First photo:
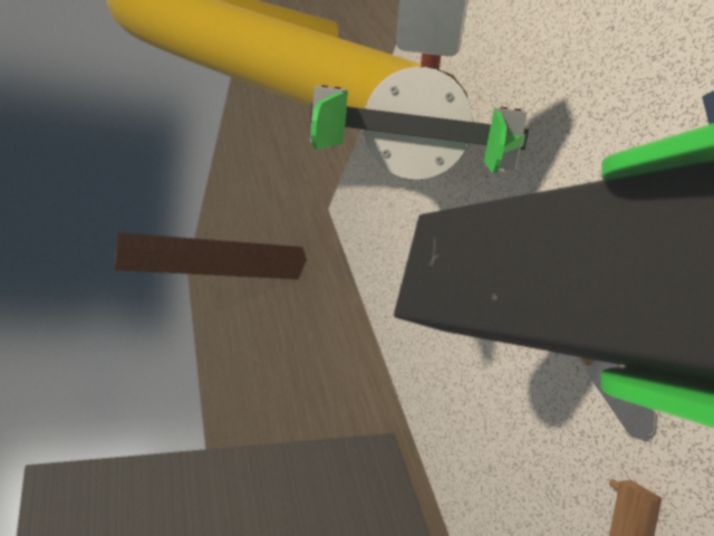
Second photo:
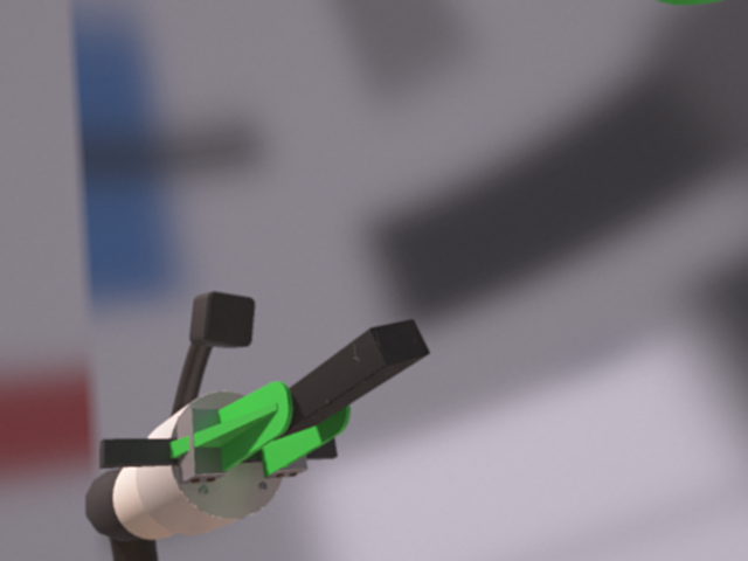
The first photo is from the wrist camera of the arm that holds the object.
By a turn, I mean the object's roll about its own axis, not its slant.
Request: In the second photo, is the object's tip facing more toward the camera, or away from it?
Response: Toward
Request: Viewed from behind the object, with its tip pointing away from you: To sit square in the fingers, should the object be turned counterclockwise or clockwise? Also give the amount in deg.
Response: Counterclockwise, 16°
